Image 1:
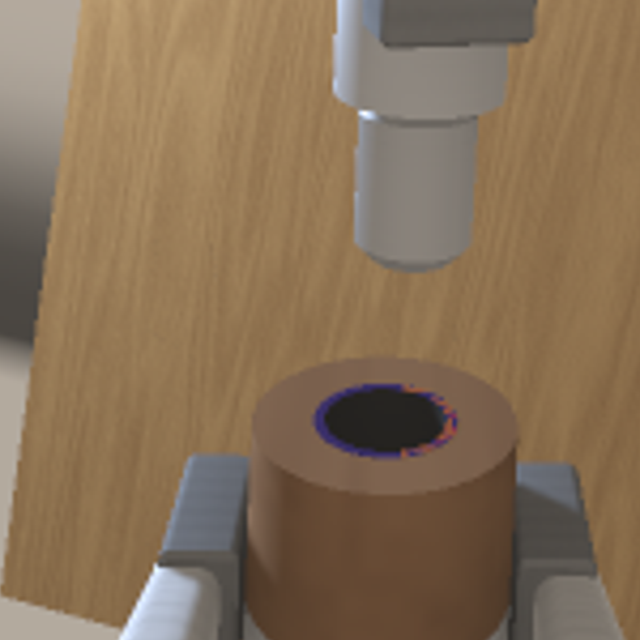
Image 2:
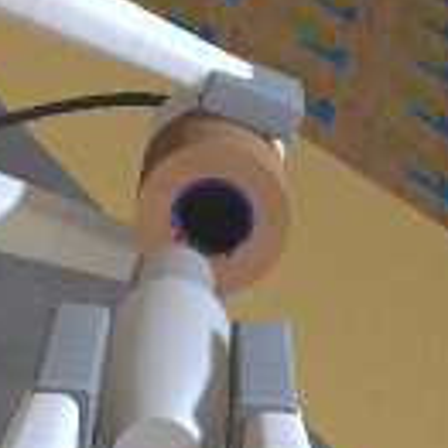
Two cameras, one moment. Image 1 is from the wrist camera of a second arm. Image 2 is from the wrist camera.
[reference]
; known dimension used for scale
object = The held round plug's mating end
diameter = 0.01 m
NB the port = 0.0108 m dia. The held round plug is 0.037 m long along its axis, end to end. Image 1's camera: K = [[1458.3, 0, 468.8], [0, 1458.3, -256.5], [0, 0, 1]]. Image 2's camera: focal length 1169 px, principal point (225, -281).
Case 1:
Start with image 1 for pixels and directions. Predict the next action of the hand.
Move the held round plug 0.2 cm to the left and 0.4 cm away from the viewer. Then push it straight in.
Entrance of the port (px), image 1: (385, 419)
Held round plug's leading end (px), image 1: (411, 254)
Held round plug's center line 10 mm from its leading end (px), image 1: (417, 138)
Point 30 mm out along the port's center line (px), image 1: (400, 81)
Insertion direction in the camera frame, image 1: [-0.05, 1.00, 0.05]
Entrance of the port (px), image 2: (212, 219)
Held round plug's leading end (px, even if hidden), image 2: (177, 276)
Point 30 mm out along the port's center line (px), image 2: (209, 333)
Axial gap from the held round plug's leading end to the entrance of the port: 1.6 cm
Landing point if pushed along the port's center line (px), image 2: (182, 219)
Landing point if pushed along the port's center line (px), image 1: (403, 445)
